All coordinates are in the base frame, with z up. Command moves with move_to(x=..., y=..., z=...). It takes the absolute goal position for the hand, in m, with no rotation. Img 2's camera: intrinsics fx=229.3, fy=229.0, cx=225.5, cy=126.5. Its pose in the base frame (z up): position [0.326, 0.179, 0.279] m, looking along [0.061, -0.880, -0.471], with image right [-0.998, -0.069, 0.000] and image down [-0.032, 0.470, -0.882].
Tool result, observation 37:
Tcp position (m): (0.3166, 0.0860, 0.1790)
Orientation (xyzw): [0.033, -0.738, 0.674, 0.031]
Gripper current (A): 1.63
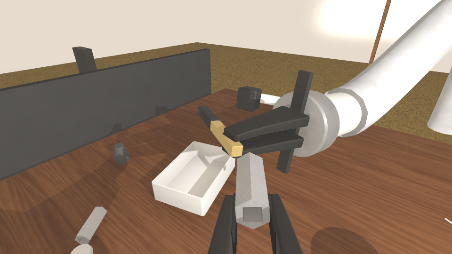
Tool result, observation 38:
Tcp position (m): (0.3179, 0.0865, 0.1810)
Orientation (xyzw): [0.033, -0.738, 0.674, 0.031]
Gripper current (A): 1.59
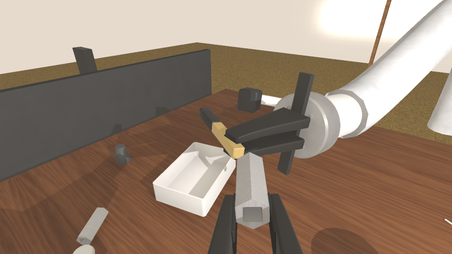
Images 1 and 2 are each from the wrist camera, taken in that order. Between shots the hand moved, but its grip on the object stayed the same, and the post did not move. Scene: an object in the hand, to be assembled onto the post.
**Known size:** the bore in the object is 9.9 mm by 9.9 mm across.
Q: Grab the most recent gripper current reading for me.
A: 1.59 A

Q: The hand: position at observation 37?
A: (0.3166, 0.0860, 0.1790)

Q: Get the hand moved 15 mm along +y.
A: move_to(x=0.3179, y=0.1015, z=0.1810)
